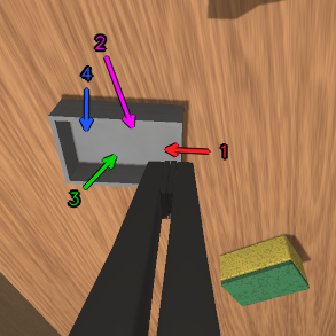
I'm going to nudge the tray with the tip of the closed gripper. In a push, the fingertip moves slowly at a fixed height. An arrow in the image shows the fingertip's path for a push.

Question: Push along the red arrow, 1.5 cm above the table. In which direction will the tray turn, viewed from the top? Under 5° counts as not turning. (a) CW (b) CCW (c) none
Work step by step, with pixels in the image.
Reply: The push goes from [207, 151] to [166, 149].
In the image, it goes mostly left.
The center of mass is at [124, 142]. Projected to the push's height, it's at [122, 147].
The push's line passes through the center of mass.
Pushing left, through the center of mass, slides it with almost no turn.
Answer: c
